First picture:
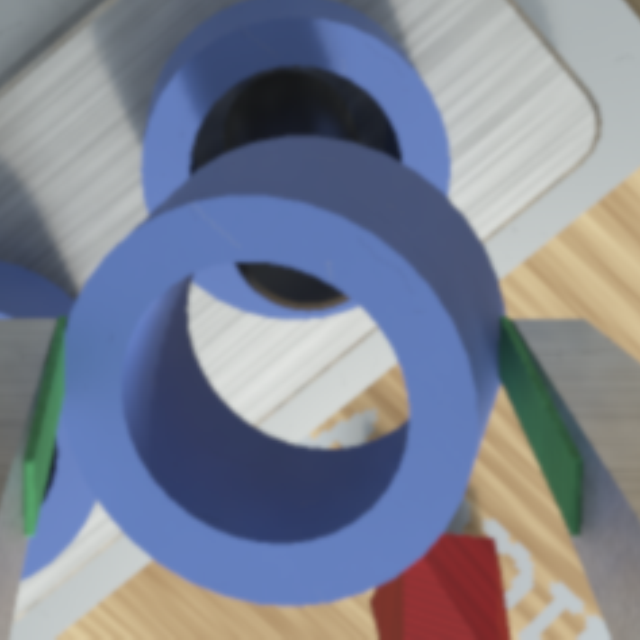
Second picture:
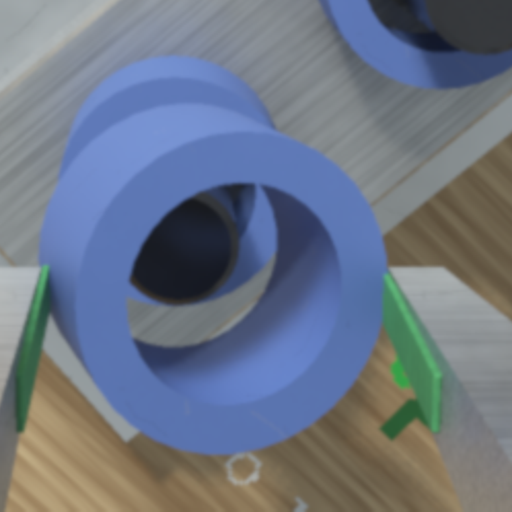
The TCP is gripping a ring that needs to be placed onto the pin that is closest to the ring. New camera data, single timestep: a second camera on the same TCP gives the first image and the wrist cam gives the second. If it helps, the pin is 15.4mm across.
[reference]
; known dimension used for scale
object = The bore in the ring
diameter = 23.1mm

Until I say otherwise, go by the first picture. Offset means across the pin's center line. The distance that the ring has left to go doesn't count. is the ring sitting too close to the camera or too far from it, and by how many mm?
too far from the camera, 4.0 mm

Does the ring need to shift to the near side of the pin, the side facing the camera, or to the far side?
near

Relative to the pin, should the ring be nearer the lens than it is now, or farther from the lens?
Nearer

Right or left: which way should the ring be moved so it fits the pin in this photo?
right

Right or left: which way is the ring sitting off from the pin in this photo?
left

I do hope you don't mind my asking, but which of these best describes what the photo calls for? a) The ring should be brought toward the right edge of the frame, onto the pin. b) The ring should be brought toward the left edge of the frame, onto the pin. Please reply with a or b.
a

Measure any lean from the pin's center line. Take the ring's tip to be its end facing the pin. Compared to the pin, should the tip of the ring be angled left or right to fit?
Left.
